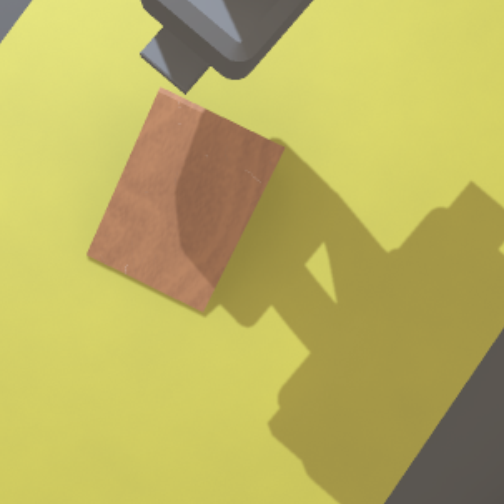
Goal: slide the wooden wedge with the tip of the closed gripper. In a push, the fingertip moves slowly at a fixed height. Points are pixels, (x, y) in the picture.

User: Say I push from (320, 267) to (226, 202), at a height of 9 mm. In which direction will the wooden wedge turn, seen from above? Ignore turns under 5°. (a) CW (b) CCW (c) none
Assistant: c
